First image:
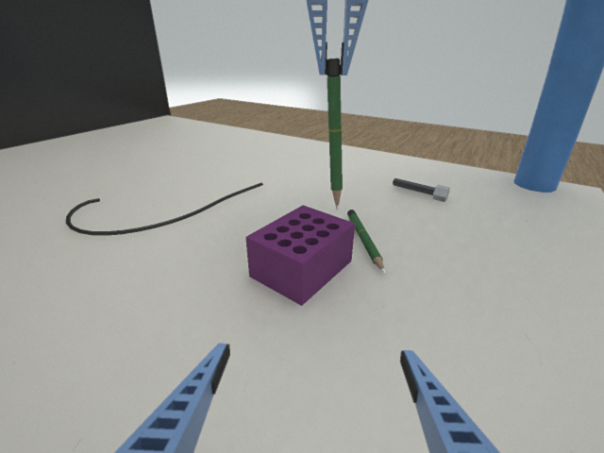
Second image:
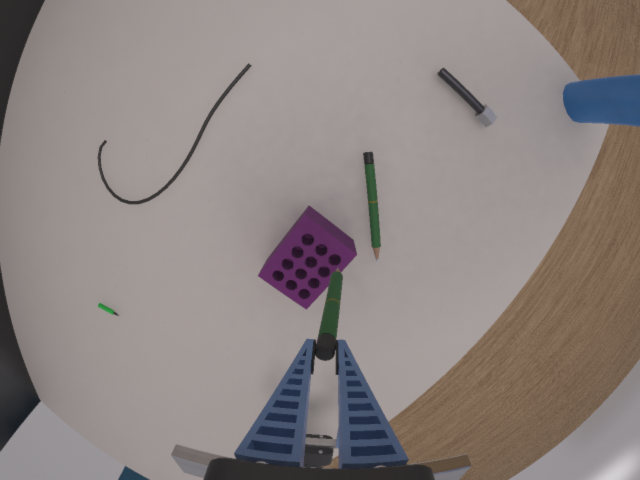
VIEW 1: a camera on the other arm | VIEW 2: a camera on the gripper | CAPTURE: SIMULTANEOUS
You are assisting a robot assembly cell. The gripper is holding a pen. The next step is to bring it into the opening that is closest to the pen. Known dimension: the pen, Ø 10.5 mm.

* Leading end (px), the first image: x=337, y=210
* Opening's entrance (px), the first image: x=332, y=226
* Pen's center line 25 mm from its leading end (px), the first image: x=336, y=184
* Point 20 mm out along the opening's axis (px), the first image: x=334, y=207
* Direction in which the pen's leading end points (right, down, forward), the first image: [0.06, 0.90, 0.42]
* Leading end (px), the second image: x=338, y=268
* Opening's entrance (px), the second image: x=334, y=260
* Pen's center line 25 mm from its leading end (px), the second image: x=336, y=278
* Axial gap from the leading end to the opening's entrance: 17.5 mm
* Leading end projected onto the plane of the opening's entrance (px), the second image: x=337, y=260
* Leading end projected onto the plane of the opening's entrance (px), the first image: x=336, y=226
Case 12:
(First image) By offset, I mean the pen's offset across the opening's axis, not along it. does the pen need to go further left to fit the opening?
yes
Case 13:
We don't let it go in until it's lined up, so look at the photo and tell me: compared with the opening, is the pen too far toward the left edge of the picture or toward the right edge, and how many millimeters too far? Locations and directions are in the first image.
Toward the right edge, 3.1 mm
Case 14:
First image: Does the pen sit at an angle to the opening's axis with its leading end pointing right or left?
Right
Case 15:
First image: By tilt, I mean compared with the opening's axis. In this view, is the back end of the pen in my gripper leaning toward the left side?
Yes
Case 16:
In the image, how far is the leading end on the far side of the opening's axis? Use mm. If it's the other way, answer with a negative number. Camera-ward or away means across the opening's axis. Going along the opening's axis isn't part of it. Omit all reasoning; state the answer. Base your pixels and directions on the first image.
-0.4
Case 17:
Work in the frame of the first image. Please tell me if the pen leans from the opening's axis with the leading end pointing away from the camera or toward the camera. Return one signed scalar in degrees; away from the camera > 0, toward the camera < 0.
-3
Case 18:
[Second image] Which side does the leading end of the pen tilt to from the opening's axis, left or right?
Right
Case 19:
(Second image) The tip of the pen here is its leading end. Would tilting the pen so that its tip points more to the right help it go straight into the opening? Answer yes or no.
no
